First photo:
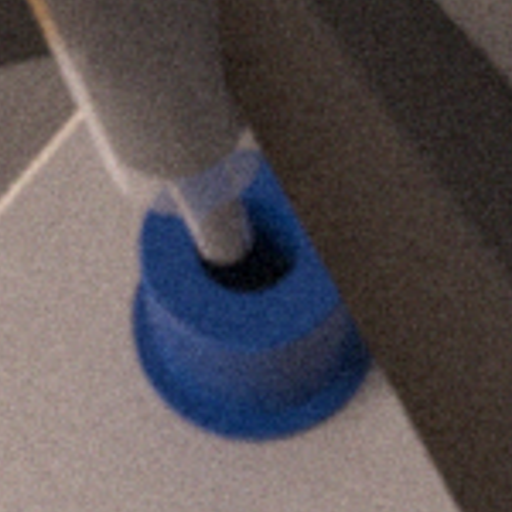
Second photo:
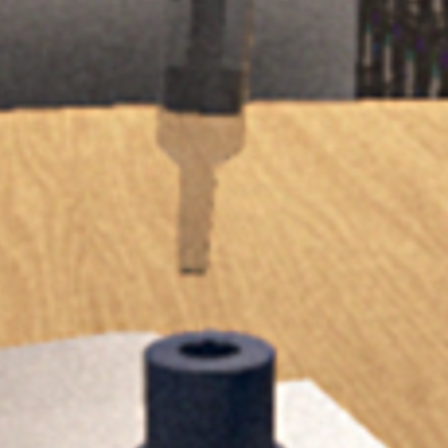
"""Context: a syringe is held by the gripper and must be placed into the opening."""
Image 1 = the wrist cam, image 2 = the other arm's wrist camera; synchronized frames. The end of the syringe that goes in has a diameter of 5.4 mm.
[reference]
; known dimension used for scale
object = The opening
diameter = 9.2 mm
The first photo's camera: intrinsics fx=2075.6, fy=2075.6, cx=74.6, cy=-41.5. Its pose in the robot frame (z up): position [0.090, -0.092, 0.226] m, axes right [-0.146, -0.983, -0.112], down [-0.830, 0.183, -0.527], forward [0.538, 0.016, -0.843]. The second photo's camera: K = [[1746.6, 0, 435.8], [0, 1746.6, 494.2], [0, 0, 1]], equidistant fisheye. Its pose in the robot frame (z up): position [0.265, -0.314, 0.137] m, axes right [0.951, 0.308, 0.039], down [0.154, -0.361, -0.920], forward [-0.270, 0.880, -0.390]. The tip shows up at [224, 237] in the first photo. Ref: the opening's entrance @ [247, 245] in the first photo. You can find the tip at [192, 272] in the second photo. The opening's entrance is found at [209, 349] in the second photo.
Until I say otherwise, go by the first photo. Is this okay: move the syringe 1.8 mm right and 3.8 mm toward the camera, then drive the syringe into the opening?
Not yet. That move goes the wrong way. Swing the syringe's rear end 6° right, pivoting on its tip. Move the syringe 1.8 mm right and 3.8 mm away from the camera. Then push it straight in.

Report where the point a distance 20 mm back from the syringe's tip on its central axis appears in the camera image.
[182, 128]

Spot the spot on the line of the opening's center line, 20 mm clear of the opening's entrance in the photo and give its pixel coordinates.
[236, 141]

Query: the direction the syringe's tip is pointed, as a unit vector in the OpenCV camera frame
[0.22, 0.52, 0.83]

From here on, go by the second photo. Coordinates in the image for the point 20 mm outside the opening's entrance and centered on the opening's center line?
[208, 213]

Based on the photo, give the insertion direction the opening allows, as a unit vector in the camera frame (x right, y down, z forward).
[-0.04, 0.92, 0.39]

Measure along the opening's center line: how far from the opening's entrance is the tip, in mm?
10.4 mm

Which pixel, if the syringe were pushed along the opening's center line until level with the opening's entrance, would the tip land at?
[192, 342]

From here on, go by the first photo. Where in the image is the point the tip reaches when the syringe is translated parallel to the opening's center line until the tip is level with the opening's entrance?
[230, 287]
